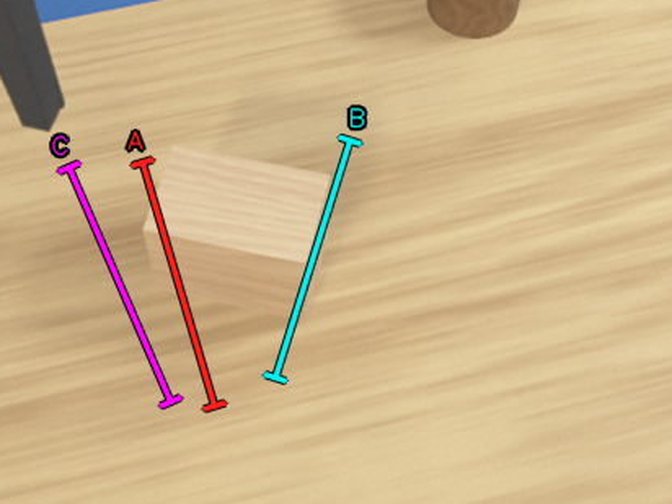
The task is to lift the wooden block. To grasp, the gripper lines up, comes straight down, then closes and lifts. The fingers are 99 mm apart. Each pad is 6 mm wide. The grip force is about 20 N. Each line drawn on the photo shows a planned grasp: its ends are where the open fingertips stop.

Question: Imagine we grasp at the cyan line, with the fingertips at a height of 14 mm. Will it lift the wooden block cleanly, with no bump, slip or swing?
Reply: Yes.
